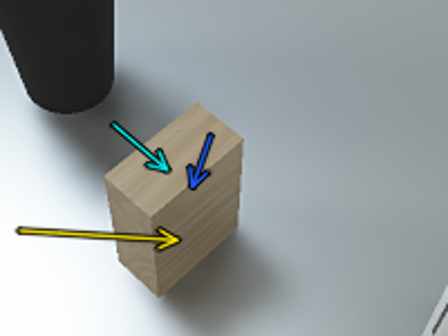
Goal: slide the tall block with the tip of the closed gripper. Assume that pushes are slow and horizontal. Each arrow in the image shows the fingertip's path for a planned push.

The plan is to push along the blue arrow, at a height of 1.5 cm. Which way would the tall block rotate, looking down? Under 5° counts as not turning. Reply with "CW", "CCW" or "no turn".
no turn
